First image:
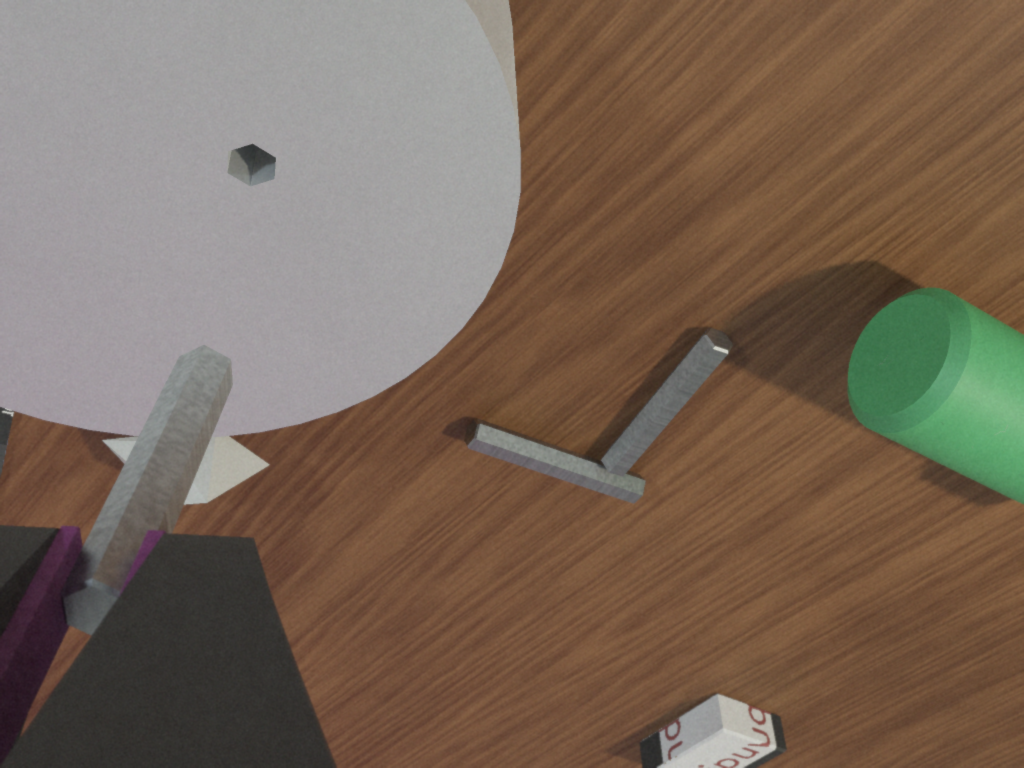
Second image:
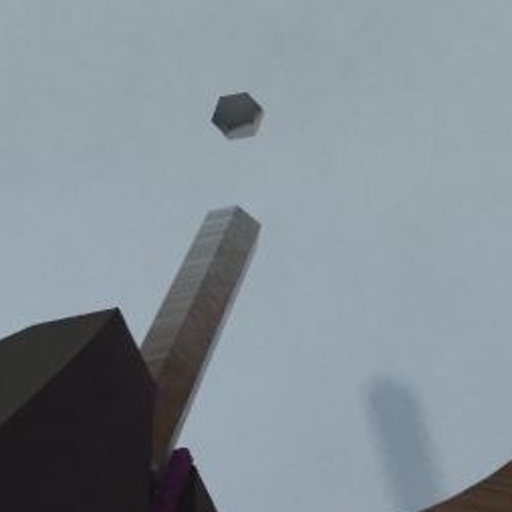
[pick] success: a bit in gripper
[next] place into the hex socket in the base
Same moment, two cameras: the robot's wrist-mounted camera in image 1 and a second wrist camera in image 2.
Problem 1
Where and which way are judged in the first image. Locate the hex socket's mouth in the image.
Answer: (251, 165)

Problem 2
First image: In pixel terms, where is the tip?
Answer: (206, 369)

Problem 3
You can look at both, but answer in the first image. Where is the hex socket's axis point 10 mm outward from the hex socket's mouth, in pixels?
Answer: (241, 222)

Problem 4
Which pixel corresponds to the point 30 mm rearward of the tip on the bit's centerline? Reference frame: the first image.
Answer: (115, 569)

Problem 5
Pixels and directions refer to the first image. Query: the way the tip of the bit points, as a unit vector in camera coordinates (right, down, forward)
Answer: [0.01, -0.50, 0.87]

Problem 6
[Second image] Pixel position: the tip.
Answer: (233, 229)

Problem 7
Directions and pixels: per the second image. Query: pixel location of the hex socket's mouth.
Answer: (238, 116)

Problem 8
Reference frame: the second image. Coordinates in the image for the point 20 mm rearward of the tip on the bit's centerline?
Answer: (176, 353)

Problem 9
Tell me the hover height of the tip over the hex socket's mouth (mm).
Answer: 34 mm

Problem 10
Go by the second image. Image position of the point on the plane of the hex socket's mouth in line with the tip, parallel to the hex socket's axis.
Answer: (219, 125)

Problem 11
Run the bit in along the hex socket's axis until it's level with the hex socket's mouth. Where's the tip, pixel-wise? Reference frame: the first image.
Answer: (245, 148)

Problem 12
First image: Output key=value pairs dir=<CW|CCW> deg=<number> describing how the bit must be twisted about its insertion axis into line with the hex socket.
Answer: dir=CW deg=8

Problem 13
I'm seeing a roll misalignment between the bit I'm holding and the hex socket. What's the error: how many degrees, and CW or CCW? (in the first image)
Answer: 8° CCW

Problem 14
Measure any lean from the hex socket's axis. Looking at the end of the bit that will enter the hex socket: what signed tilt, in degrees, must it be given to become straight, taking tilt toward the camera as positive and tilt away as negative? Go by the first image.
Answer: 16°

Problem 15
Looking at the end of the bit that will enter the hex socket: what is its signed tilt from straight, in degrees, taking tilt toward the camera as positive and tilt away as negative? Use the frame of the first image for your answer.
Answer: -16°

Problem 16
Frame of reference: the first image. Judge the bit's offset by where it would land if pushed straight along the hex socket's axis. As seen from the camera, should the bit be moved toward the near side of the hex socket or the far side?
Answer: far
